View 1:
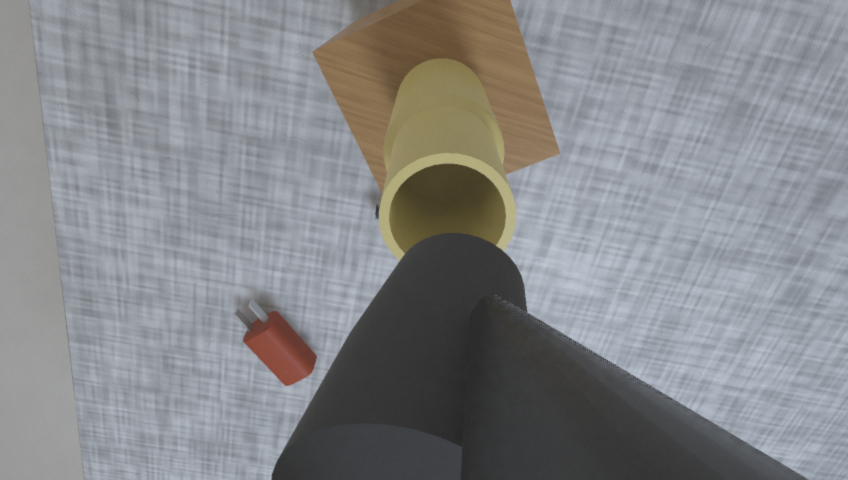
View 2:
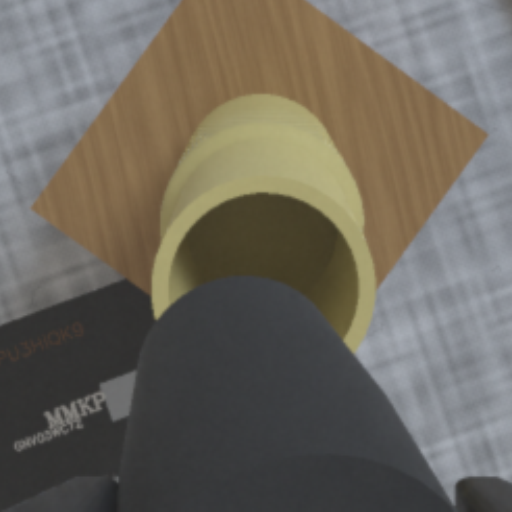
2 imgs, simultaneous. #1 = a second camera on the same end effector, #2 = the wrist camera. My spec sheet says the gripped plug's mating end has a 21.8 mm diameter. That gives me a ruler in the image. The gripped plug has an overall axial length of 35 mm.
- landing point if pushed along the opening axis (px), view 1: (451, 207)
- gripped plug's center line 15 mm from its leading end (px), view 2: (261, 461)
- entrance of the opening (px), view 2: (263, 288)
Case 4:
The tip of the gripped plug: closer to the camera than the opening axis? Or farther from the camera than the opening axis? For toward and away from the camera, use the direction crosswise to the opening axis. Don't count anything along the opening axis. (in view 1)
closer
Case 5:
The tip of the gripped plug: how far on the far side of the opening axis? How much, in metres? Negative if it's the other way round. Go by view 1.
-0.0023
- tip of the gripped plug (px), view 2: (238, 373)
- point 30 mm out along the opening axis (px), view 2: (266, 371)
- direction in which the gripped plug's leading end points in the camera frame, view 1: [0.20, -0.48, 0.85]
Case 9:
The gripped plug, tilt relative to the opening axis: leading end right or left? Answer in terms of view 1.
right
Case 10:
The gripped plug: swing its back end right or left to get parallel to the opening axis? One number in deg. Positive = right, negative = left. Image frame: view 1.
10.6
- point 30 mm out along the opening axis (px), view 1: (452, 308)
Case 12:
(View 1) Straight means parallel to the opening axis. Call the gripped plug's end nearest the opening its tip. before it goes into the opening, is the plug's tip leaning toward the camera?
yes
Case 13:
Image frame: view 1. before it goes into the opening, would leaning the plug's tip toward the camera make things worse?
yes
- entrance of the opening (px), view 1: (447, 219)
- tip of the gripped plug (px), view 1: (458, 290)
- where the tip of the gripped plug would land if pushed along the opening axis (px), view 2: (242, 292)
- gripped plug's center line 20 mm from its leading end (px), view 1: (431, 394)
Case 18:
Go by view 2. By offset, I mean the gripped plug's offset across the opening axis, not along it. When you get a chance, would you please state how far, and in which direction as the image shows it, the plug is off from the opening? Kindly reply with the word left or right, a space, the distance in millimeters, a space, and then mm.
left 2.4 mm
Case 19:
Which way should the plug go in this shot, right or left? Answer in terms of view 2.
It should go right.
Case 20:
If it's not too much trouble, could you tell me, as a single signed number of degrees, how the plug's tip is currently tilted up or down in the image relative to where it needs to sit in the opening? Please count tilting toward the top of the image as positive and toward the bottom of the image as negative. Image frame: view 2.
+7.7°
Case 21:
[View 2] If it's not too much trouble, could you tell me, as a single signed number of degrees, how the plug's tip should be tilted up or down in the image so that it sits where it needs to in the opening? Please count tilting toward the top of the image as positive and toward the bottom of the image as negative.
-7.7°
